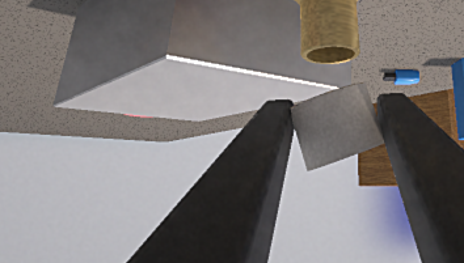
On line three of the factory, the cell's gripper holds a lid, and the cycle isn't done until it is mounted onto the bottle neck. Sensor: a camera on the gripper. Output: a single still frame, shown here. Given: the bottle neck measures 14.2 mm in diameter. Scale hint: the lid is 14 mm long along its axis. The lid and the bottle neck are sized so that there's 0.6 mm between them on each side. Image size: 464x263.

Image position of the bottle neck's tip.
(330, 55)

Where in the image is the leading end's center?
(327, 96)

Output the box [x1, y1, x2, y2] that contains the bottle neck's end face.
[301, 44, 360, 64]

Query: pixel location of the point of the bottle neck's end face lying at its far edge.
(331, 64)

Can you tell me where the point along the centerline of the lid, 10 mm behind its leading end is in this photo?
(341, 140)

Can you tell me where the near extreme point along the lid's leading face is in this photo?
(328, 91)

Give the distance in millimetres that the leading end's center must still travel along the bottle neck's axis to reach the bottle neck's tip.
9.8 mm

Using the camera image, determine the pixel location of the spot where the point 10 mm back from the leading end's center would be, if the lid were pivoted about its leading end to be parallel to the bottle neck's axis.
(329, 141)

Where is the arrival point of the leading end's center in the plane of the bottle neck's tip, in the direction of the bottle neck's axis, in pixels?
(325, 55)

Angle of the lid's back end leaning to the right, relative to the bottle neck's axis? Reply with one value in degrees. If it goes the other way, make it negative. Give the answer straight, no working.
16

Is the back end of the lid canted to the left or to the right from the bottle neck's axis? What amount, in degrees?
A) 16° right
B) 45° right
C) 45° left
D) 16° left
A

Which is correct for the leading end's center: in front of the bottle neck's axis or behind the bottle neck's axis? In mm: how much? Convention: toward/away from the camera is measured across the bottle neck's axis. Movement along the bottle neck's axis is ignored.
0.1 mm in front

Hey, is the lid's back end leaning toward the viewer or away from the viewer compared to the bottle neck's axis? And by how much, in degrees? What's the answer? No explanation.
8° away

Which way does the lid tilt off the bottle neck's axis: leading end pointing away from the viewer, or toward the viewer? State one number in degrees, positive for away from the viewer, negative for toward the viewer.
-8
